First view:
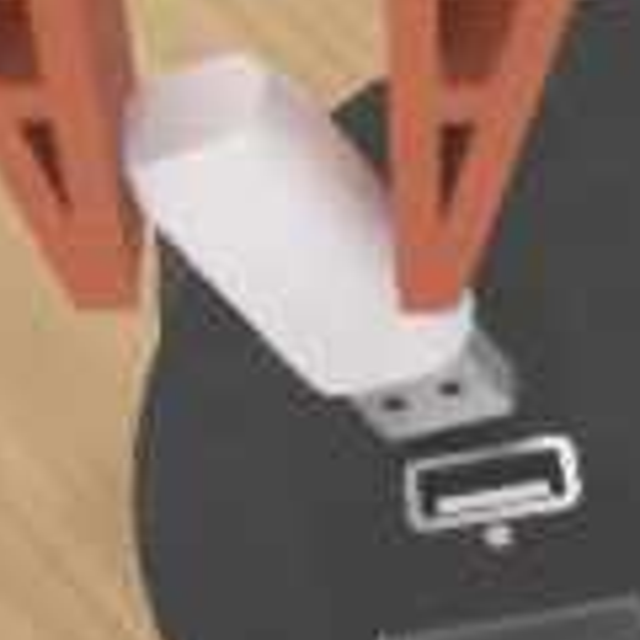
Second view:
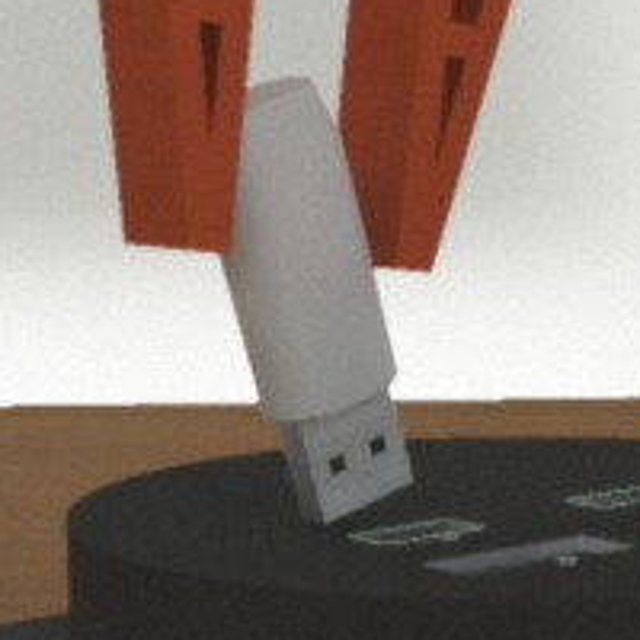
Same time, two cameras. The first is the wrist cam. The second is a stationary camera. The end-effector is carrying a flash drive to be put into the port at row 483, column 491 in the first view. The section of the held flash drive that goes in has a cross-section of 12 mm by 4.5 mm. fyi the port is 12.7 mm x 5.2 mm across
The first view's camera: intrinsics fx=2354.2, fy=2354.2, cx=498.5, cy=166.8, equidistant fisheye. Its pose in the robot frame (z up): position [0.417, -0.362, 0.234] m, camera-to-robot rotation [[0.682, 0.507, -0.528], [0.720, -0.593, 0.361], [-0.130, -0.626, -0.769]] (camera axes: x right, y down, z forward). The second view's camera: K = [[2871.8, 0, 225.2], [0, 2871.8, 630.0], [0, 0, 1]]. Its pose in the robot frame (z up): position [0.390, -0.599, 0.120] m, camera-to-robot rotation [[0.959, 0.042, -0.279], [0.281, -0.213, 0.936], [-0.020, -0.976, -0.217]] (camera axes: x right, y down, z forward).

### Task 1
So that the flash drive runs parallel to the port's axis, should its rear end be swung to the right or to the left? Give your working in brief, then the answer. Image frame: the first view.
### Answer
Tip at (451, 405)
30 mm back along its center line: (285, 219)
If it were straight, that would be at (394, 190)
The difference has a component of 113.8 px to the left
At about 13.06 px/mm, that's 113.8 / 13.06 = 8.7 mm
Its rear end leans asin(8.7 / 30) = 17° that way, so its tip points to the right
=> right
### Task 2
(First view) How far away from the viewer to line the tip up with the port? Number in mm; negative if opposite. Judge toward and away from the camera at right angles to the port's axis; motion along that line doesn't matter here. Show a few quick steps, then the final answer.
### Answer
The first view: tip at (451, 405), port at (491, 483)
The second view: tip at (358, 500), port at (416, 532)
Let g be the gap along the axis, d the offset away from the first view's camera, and s the offset to the right in the first view
s ≈ -1.5 mm
In the first view it looks 7.4 mm out along the axis: 0.53 g + 0.85 d + 0.01 s = 7.4
In the second view it looks 3.4 mm out along the axis: 0.98 g + 0.13 d + 0.13 s = 3.4
Solving: g = 2.7 mm, d = 7.0 mm
=> -7.0
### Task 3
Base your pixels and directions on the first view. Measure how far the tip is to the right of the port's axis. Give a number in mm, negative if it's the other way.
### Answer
-1.5
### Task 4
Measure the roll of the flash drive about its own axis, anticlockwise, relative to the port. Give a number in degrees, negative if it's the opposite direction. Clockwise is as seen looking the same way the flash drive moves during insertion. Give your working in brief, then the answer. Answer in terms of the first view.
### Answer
Across its tip, its midline runs from (389, 421) to (515, 389)
Matched to the port, that would run from (390, 427) to (514, 382)
So it's rolled about 7° clockwise
=> -7
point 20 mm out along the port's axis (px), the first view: (457, 352)
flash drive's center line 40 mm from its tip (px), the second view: (265, 143)
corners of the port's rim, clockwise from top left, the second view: (354, 536), (444, 521), (477, 528), (386, 543)
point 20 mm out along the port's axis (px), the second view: (415, 343)
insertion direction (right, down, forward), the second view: [0.02, 0.98, 0.22]
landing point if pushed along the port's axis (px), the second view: (358, 526)
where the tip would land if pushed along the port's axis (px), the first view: (456, 422)
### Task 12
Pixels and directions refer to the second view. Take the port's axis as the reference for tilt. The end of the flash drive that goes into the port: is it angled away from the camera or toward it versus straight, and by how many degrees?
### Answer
Away from the camera, 11°
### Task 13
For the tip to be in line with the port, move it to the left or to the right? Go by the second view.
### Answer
right
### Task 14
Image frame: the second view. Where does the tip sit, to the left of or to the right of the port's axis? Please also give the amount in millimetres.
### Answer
left, 6.1 mm
